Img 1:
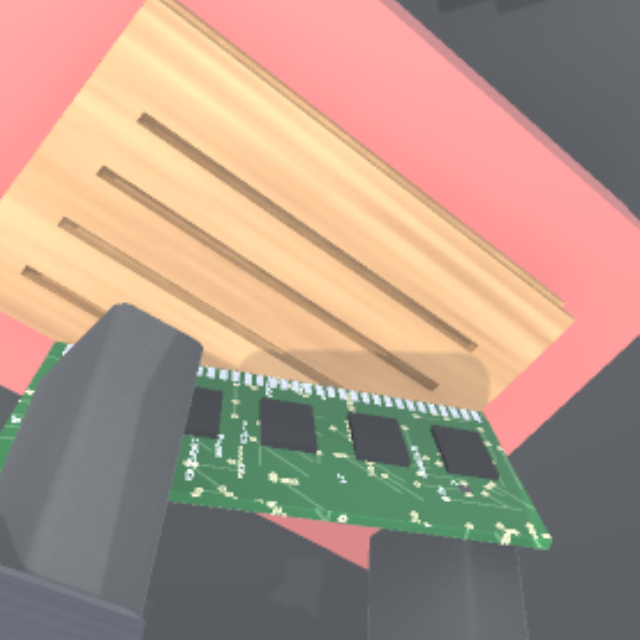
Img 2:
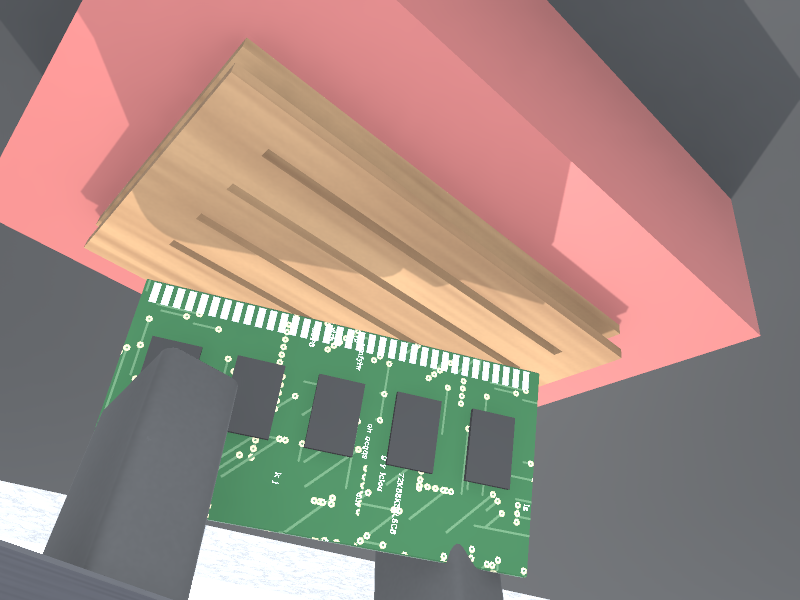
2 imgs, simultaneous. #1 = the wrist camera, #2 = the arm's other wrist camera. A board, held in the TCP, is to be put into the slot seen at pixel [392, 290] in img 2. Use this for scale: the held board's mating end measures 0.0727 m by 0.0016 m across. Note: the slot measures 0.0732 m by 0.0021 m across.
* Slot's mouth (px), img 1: [246, 333]
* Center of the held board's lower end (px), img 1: [280, 382]
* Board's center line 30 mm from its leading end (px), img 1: [286, 484]
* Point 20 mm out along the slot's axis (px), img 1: [243, 404]
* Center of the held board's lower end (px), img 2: [352, 329]
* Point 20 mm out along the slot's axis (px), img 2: [377, 381]
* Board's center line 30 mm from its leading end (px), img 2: [319, 499]
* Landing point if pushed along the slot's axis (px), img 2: [363, 278]
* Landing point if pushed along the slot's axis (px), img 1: [279, 343]
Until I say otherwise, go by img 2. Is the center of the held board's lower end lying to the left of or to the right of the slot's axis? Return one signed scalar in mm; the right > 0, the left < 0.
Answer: -6
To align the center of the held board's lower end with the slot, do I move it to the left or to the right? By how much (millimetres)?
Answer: Right, 6 mm
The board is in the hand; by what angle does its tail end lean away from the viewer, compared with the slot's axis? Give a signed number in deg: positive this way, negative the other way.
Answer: 10
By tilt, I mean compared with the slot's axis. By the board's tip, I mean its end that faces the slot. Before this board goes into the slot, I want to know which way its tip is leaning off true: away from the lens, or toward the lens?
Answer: Toward the lens
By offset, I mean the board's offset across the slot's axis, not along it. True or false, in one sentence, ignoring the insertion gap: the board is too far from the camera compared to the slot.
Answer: False, it is not too far from the camera.
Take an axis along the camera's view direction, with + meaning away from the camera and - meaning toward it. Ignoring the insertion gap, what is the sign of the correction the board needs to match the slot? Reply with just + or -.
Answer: +
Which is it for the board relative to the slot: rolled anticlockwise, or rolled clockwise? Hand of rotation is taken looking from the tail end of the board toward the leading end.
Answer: Anticlockwise
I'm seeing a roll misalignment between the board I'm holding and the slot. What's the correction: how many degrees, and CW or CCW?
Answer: 25° CW
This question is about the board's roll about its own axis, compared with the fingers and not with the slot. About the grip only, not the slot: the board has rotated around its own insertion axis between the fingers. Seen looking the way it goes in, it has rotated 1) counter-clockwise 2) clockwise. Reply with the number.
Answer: 1
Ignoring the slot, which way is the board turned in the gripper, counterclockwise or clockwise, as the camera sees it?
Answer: It's turned counterclockwise in the gripper.
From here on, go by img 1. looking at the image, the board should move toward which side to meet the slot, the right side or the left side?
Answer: the left side
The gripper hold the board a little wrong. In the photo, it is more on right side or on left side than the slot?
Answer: Right side
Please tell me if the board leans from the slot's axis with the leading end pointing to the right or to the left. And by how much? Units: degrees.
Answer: 0°
